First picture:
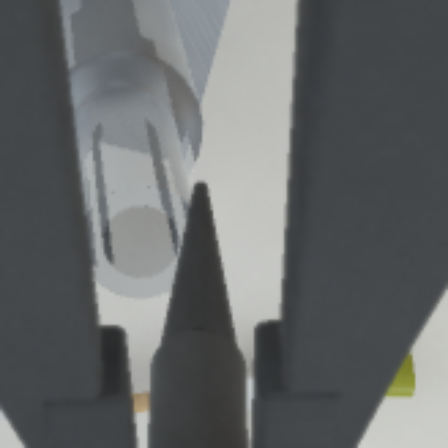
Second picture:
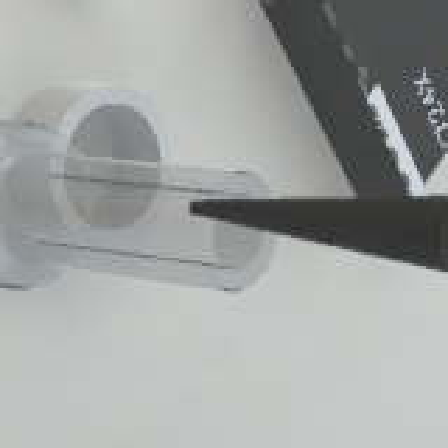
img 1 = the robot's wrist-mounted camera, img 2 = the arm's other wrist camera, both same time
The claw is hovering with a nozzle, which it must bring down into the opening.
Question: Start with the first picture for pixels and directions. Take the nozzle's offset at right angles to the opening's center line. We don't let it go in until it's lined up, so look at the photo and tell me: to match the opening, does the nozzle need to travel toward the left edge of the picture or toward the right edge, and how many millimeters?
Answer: Toward the left edge, 8.4 mm
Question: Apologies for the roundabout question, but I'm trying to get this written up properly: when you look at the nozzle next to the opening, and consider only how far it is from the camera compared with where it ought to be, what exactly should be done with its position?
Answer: Move it farther from the camera
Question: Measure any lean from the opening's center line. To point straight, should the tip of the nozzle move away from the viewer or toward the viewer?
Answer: away
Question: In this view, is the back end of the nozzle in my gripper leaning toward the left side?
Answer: Yes
